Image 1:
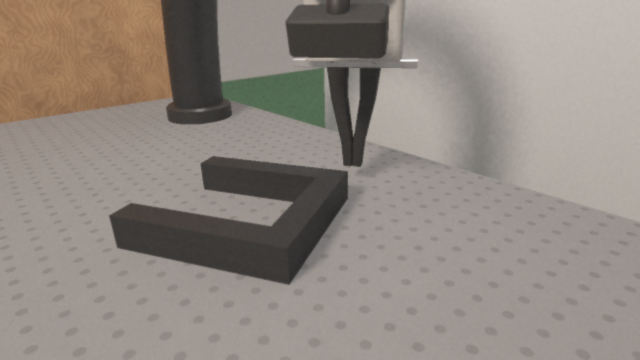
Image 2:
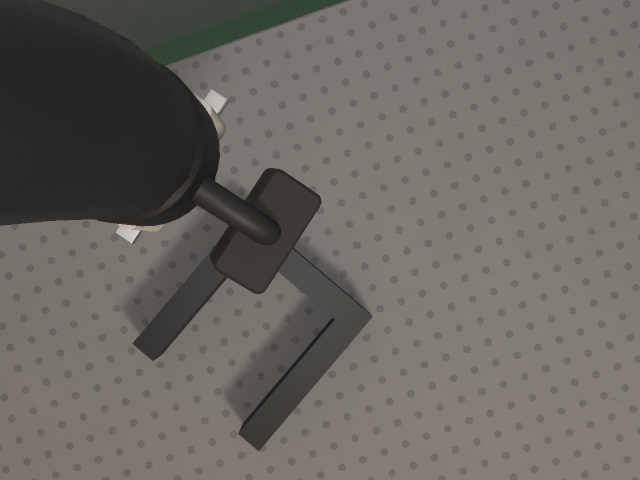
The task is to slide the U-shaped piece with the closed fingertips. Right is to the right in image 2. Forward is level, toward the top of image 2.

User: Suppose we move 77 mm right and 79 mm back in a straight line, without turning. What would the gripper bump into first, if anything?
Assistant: The U-shaped piece
